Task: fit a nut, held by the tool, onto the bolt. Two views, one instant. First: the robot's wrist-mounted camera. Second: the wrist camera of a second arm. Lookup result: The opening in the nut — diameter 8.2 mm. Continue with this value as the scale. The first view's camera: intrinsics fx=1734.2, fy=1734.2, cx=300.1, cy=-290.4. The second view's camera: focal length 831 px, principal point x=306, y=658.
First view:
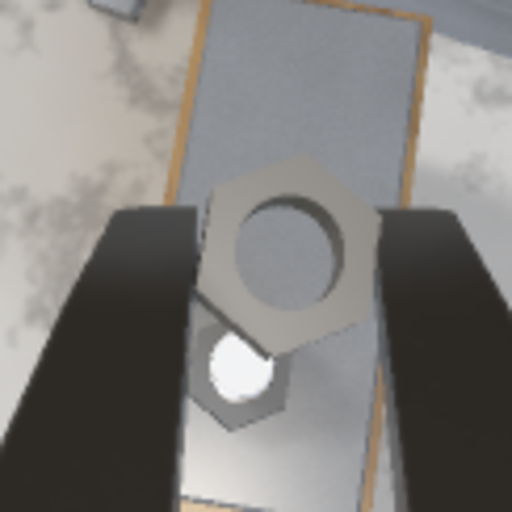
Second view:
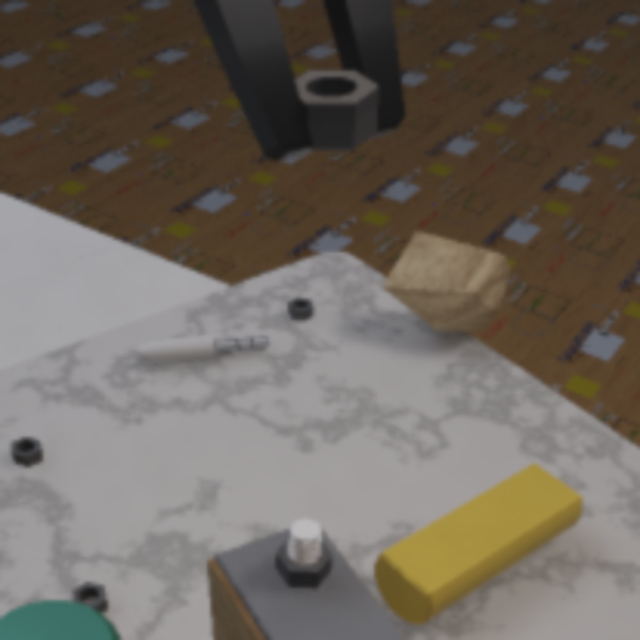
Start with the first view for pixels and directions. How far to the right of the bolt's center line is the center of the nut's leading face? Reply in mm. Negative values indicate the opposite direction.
-0.1
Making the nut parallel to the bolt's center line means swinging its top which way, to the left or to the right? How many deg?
3 deg left
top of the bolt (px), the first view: x=243, y=362
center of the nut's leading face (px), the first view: x=280, y=261
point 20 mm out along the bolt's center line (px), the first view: x=248, y=347
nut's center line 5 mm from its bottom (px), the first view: x=287, y=254
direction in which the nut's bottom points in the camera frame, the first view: [-0.11, 0.39, 0.91]
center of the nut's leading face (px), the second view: x=331, y=134
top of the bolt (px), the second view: x=306, y=529
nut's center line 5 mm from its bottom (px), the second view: x=331, y=99
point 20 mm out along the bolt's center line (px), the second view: x=309, y=467
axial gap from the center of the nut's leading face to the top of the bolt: 90.2 mm
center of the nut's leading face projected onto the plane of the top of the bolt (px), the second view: x=306, y=529
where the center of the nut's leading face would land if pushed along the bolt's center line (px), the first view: x=242, y=362
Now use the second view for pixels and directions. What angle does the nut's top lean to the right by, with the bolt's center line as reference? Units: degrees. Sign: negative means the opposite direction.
-4
